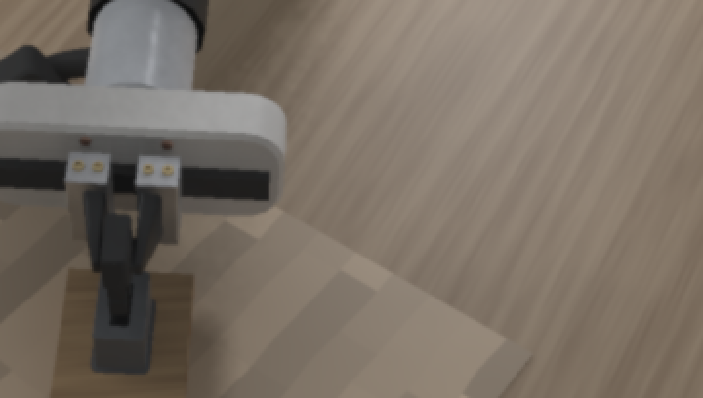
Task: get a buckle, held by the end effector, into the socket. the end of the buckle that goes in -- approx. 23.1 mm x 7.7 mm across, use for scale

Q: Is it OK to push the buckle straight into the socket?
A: Yes. It's lined up and straight, so guide it straight in.
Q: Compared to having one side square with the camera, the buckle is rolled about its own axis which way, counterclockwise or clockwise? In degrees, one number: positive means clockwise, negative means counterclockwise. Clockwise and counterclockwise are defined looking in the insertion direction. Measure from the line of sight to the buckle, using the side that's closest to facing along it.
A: 9.7
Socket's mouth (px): (121, 303)
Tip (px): (121, 295)
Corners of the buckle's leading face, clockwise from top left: (114, 275), (132, 276), (128, 315), (109, 314)
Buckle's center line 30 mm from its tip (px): (116, 249)
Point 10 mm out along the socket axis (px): (120, 289)
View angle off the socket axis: 38.0°
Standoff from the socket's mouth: 5.6 mm
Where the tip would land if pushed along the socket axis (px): (121, 303)
